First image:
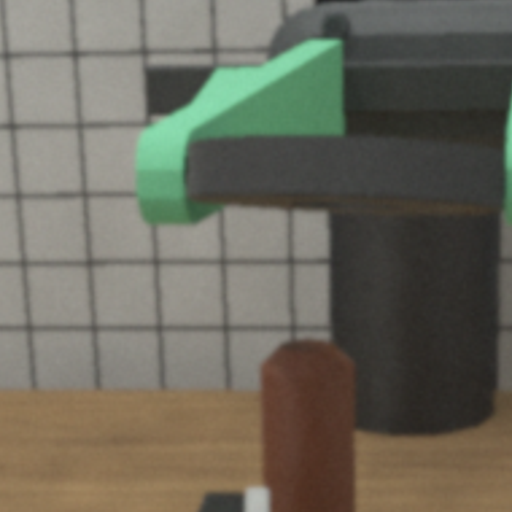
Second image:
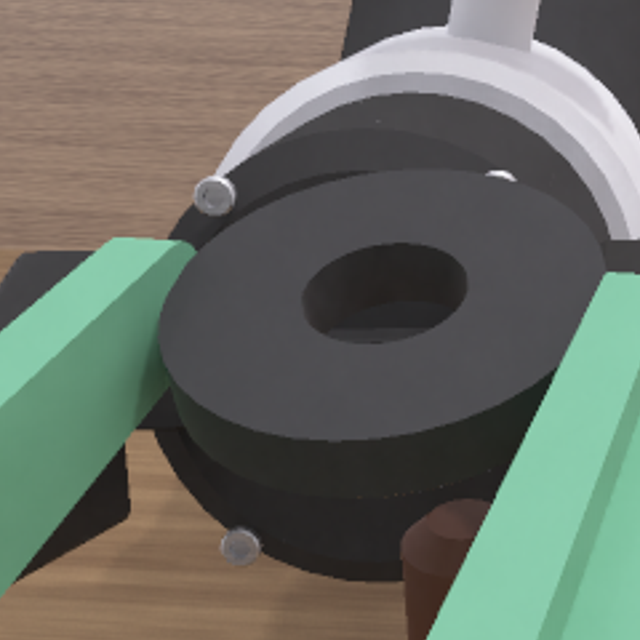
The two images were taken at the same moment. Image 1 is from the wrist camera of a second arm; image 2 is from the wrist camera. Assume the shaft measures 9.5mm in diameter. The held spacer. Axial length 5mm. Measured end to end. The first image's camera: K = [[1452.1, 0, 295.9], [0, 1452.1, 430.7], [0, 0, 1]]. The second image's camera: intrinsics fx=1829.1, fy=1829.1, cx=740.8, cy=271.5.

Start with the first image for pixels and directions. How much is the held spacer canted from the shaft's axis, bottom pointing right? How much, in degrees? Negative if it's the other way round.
-3

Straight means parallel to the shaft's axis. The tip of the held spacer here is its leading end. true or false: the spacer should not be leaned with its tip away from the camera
false

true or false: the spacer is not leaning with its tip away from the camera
true

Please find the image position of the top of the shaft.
[306, 345]

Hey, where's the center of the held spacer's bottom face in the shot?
[346, 205]

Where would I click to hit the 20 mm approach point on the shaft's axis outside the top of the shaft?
[301, 142]

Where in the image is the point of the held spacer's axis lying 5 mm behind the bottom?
[348, 153]

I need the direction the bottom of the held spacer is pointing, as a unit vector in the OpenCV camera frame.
[-0.04, 0.99, 0.11]

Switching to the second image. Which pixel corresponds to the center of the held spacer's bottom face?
[396, 350]

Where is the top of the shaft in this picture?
[464, 518]

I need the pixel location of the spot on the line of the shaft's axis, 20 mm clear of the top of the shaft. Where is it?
[451, 274]

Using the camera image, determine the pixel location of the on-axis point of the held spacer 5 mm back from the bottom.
[385, 294]

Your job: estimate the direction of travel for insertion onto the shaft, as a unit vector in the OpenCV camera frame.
[-0.02, 0.91, 0.42]

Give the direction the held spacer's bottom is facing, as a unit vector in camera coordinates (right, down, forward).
[0.04, 0.80, 0.60]

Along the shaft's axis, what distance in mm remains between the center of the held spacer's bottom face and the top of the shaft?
13.9 mm

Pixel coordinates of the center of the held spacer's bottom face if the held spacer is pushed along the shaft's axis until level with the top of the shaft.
[407, 516]

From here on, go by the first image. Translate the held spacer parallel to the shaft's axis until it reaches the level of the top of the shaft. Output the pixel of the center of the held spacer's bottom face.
[348, 345]

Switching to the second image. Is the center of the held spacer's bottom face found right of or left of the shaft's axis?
Left

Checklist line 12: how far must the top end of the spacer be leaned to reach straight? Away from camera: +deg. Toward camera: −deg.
11°

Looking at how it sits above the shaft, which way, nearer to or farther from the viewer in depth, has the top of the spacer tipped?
Toward the viewer
